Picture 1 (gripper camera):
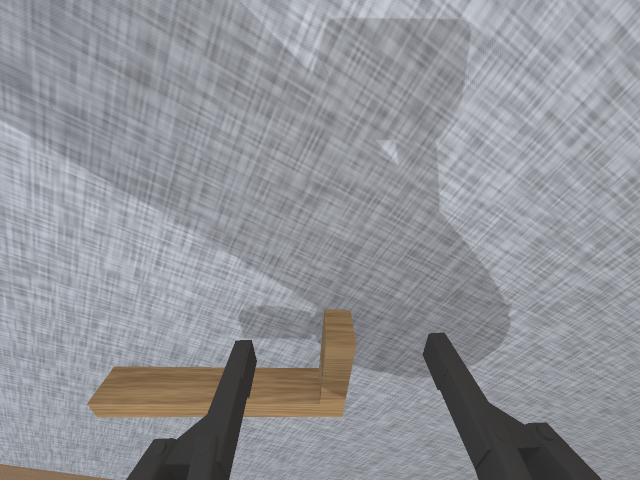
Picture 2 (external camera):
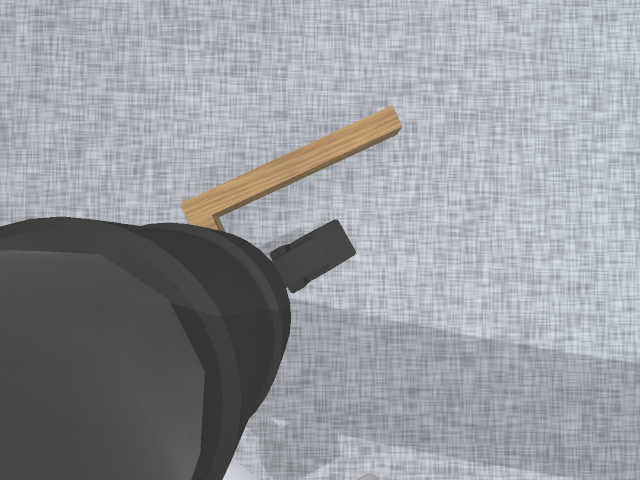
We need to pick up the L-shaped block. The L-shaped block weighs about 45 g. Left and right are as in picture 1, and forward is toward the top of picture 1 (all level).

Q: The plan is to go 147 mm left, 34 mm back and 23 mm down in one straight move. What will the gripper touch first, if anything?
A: The L-shaped block
